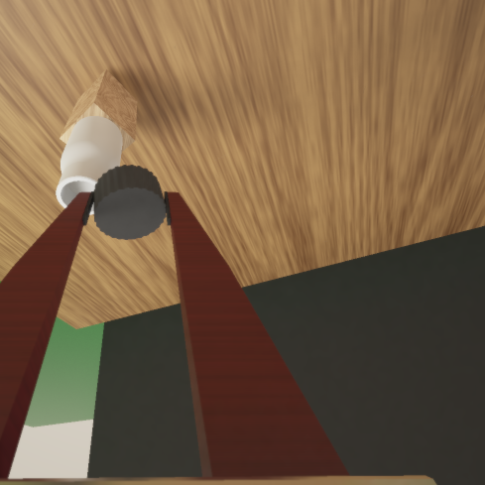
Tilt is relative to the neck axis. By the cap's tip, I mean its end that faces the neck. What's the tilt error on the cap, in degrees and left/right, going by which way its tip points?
8° left
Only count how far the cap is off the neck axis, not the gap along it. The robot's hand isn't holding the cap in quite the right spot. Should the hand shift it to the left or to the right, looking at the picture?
It should shift it to the left.
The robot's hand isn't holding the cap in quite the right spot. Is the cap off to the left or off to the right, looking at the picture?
It's off to the right.
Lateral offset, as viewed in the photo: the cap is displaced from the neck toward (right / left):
Right
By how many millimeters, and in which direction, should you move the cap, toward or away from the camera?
15.1 mm away from the camera
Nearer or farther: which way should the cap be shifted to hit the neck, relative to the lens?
Farther
